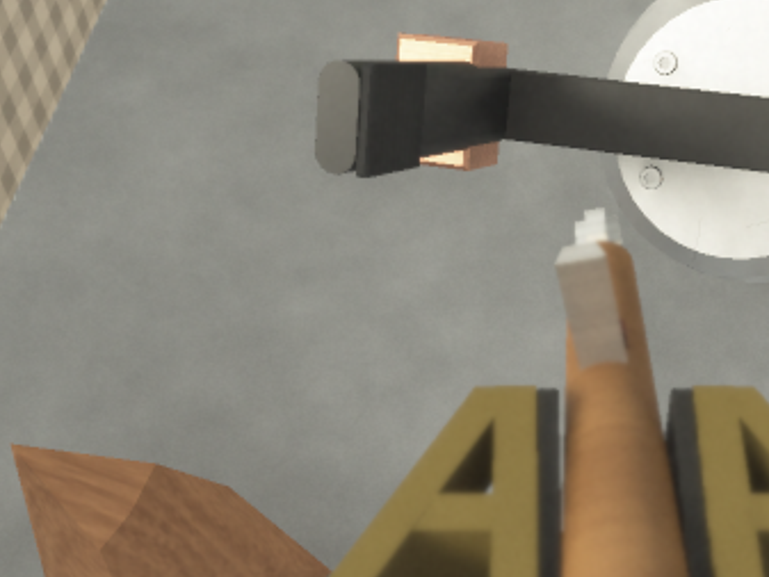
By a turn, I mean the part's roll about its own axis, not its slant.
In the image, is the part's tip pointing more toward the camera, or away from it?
away
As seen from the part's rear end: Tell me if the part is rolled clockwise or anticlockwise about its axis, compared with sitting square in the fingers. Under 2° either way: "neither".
anticlockwise
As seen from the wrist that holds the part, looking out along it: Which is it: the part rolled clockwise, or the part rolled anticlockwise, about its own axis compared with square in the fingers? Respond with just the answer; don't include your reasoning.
anticlockwise
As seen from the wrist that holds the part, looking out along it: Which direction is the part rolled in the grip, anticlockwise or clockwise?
anticlockwise
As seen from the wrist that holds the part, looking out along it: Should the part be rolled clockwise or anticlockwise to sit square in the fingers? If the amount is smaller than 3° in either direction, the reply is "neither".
clockwise
